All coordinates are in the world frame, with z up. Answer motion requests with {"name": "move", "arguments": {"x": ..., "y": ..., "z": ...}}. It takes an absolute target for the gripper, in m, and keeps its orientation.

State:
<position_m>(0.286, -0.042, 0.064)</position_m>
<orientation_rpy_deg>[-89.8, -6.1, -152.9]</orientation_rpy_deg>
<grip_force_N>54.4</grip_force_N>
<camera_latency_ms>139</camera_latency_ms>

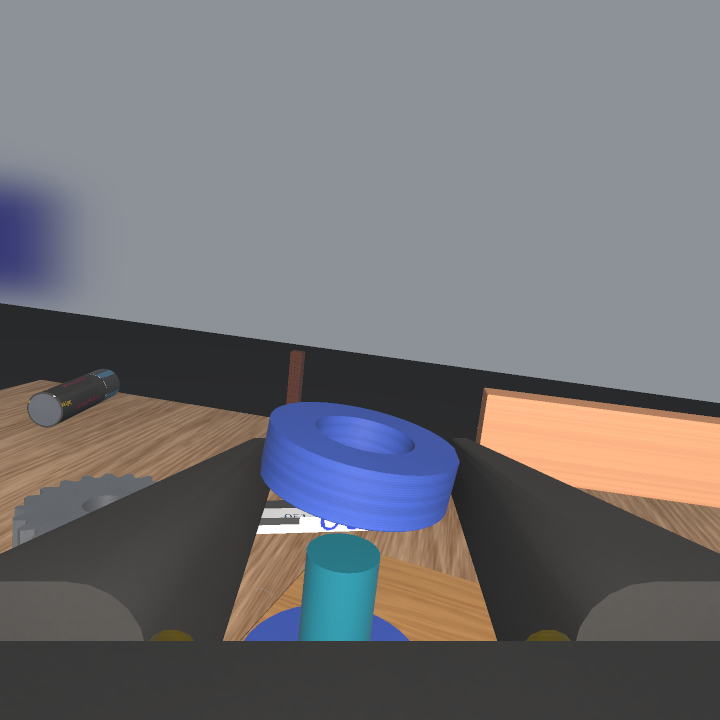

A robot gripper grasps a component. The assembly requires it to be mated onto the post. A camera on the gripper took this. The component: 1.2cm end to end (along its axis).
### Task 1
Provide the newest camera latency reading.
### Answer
139 ms
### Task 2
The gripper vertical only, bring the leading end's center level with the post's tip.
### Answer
{"name": "move", "arguments": {"x": 0.286, "y": -0.042, "z": 0.051}}
